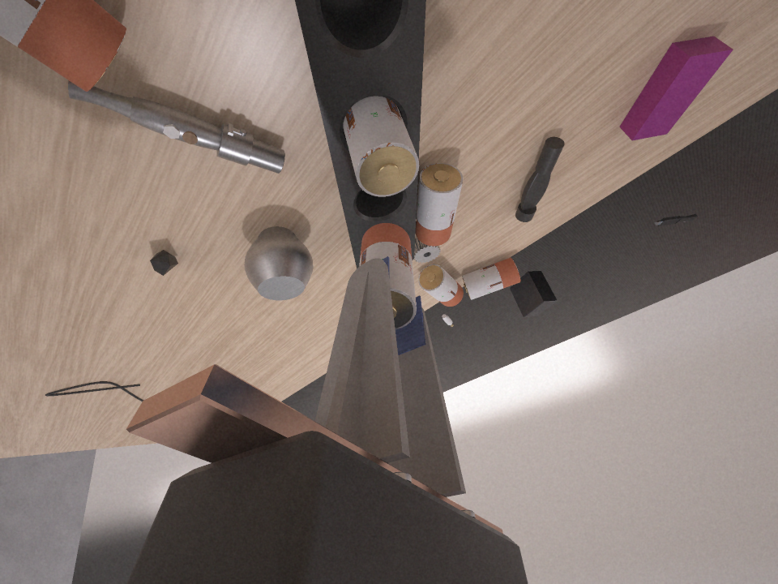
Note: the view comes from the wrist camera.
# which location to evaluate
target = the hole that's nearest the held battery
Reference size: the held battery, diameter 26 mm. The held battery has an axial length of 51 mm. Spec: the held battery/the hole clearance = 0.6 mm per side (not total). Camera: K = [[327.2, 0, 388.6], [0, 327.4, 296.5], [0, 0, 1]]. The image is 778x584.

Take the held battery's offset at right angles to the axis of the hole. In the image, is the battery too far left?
Yes
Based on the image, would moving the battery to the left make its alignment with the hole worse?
Yes
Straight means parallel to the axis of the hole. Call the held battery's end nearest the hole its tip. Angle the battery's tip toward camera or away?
toward
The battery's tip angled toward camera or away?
away
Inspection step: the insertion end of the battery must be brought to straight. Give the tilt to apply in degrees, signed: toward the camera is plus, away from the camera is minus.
20°
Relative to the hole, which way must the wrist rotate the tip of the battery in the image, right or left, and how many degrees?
Left, 9 degrees
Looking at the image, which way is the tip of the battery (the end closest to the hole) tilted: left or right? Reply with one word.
right
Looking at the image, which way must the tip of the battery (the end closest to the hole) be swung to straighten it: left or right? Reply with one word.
left
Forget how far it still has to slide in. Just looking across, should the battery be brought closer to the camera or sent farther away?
closer
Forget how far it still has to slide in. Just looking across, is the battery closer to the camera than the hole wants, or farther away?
farther away
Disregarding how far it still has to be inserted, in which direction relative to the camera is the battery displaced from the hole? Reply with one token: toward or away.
away
